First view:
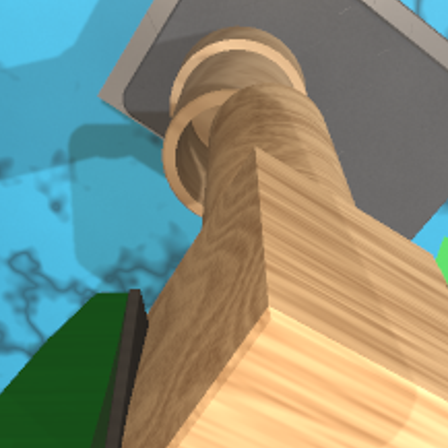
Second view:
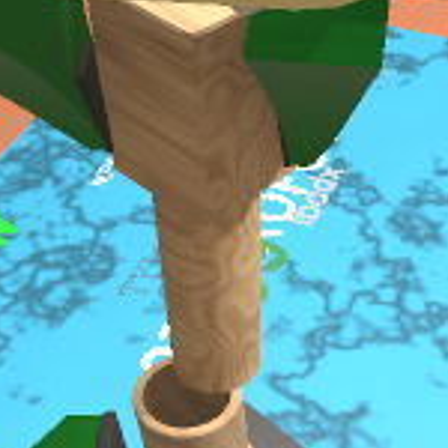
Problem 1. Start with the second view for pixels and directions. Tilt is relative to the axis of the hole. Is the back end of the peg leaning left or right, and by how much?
Right, 3°

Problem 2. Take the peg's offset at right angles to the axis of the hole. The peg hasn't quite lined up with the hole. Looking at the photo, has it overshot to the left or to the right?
It has overshot to the right.

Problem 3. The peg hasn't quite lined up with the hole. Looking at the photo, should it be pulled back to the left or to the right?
It should be pulled back to the left.

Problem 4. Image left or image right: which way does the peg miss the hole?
Image right

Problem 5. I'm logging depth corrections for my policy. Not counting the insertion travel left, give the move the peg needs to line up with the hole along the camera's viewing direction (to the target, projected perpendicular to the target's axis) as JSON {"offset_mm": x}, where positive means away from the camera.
{"offset_mm": -3}

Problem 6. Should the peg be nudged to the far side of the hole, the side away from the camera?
No

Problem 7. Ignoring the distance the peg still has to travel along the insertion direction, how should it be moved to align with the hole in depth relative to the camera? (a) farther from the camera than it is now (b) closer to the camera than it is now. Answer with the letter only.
b
